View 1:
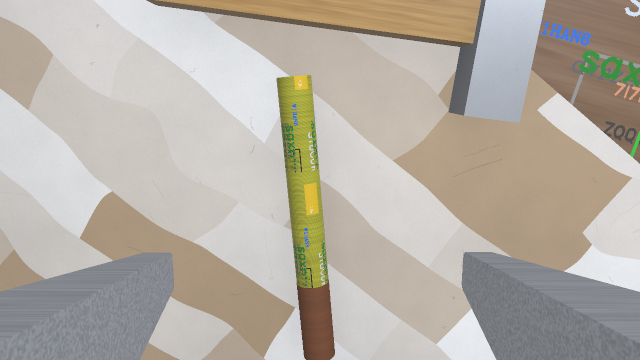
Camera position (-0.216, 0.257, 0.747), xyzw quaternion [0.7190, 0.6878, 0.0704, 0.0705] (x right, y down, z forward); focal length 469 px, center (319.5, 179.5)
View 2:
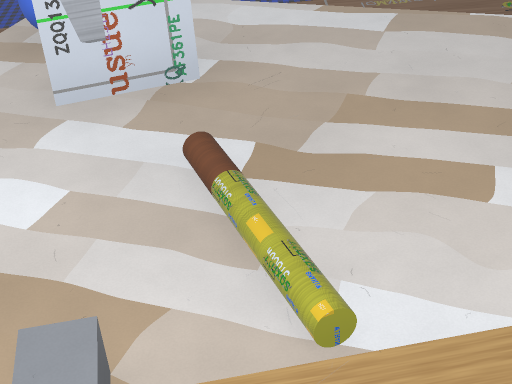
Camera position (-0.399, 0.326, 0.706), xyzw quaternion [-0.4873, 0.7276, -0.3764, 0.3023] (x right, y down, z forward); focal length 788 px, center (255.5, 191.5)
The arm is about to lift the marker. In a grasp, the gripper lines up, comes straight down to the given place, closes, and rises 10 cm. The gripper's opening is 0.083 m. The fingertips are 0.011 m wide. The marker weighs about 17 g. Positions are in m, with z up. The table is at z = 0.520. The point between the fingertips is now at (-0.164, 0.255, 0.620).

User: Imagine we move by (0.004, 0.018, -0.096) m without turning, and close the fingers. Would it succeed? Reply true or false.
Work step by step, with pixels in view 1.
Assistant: Open fingertips: (270, 199) and (440, 199)
Their height above the table: 0.005 m
Way in: clear.
The fingers overlap it by 0.011 m from their tips.
Width at the pads: 0.018 m
Once gripped, the pads press on it head-on.
Weight: about 17 g
Center of mass: (307, 224), 0.011 m horizontally from the middle of where it's gripped
The pads can hold that.
Answer: true

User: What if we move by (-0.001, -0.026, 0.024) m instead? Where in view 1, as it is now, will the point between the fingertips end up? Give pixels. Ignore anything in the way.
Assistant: (208, 310)
